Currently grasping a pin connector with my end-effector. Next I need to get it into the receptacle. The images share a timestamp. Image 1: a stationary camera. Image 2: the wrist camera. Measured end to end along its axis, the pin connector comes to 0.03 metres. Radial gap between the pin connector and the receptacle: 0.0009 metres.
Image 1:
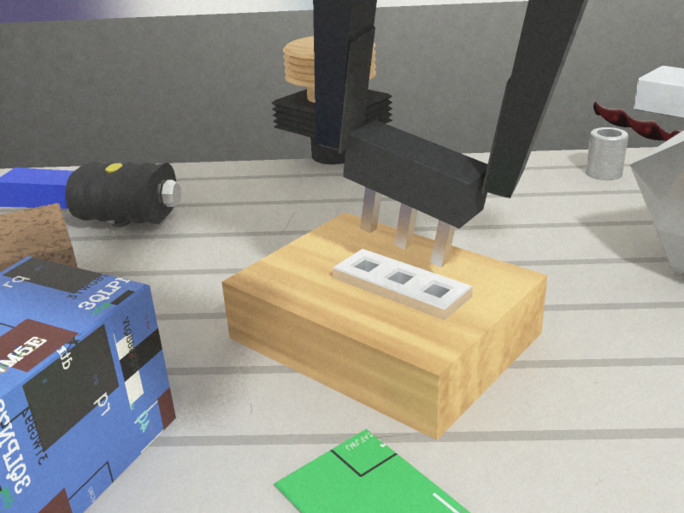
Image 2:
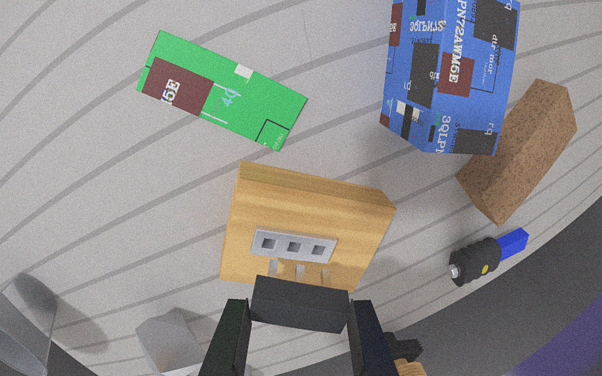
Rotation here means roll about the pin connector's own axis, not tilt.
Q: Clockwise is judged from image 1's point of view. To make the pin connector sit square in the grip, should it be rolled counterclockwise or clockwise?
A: counterclockwise

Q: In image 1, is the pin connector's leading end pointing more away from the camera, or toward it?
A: away
